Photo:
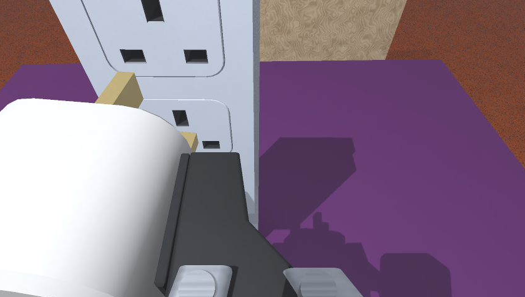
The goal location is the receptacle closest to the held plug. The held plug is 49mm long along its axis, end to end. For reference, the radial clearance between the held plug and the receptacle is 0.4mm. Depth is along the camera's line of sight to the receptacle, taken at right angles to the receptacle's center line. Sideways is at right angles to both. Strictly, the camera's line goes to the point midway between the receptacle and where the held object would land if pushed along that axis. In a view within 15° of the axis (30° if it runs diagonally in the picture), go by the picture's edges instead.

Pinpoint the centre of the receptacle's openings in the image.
[158, 31]
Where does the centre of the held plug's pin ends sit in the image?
[140, 107]
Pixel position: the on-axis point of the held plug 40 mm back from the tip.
[56, 255]
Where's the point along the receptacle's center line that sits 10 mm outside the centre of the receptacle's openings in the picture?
[150, 47]
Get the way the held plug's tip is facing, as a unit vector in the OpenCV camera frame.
[0.12, -0.74, 0.66]
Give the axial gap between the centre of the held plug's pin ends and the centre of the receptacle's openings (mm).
32.4 mm
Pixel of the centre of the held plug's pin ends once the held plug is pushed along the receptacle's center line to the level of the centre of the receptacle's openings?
[165, 43]
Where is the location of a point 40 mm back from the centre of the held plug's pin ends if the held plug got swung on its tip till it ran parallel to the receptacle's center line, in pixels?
[81, 257]
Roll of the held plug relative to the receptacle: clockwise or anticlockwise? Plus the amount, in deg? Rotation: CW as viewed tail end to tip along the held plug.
0 deg
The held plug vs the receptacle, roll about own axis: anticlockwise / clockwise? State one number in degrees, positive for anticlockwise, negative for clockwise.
0
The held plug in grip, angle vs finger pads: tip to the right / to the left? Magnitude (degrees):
right, 7 deg
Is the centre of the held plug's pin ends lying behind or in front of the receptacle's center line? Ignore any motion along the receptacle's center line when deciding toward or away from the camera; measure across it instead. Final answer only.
behind
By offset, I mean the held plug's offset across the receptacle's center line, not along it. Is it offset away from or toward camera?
Away
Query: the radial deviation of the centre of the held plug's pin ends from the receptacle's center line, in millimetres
4.6 mm
